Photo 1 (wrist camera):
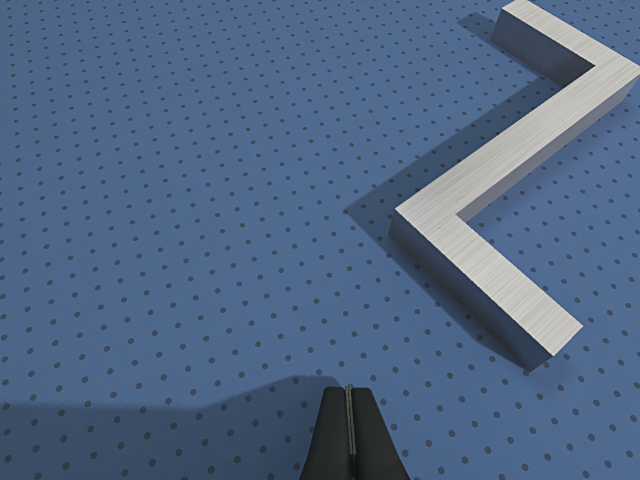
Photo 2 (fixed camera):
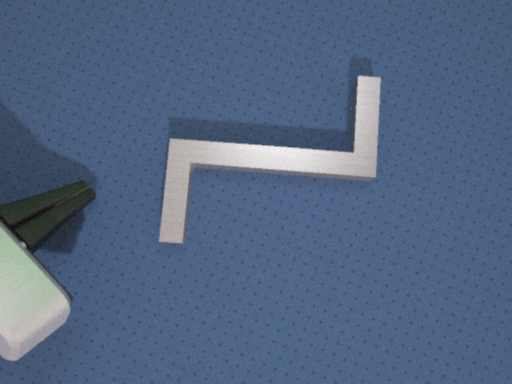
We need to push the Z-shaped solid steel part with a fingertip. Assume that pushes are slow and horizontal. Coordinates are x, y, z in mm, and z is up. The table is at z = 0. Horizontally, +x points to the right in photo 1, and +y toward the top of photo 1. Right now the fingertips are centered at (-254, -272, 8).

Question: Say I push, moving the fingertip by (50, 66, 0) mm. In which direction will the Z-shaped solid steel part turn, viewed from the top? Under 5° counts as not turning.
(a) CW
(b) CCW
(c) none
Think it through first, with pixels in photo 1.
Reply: The push goes from (347, 396) to (467, 227).
In photo 1, it goes mostly up.
The center of mass is at (524, 147).
The push's line passes through the center of mass.
Pushing up, through the center of mass, slides it with almost no turn.
Answer: c
